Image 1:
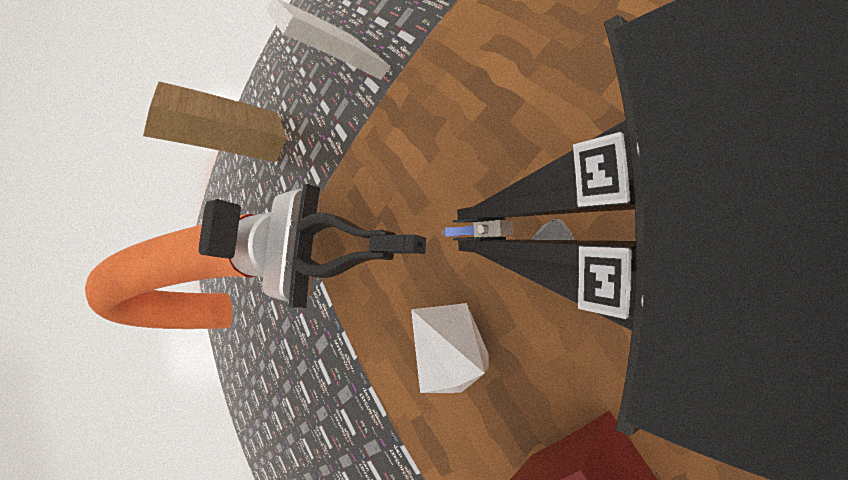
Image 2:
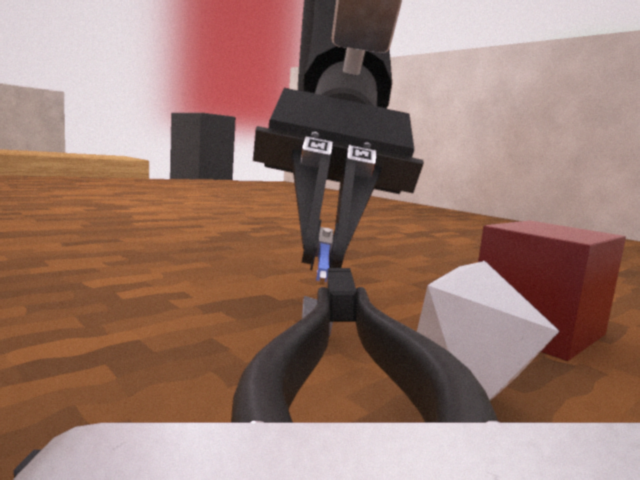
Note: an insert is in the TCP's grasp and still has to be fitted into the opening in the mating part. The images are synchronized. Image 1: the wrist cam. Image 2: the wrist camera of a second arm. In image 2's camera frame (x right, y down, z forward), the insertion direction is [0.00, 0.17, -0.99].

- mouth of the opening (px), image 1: (420, 244)
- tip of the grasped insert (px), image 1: (444, 232)
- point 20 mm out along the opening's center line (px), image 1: (449, 243)
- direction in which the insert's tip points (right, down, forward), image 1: [-0.54, 0.02, 0.84]
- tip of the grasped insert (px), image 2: (322, 281)
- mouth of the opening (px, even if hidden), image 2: (338, 280)
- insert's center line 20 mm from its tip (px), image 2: (323, 259)
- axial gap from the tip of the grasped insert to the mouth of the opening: 13 mm
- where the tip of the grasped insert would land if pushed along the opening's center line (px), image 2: (322, 289)
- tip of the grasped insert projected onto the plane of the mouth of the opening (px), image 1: (425, 233)
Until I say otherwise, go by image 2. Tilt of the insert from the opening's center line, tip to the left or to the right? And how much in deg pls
2.1° left
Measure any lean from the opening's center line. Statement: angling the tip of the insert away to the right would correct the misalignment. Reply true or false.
true
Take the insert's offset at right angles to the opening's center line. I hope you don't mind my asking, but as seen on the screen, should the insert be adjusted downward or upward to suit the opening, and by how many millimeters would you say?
Upward, 4 mm
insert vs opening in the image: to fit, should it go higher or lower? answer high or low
high
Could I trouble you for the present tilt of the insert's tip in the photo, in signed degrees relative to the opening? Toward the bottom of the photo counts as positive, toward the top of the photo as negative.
+18.1°
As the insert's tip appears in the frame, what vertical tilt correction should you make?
Tip tilted up
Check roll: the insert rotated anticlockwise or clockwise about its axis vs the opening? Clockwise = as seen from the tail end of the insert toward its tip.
anticlockwise
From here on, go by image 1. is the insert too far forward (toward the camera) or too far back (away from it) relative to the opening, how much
too far back, 5 mm
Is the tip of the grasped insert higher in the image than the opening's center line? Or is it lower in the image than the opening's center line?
higher
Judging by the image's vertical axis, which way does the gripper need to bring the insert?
Down
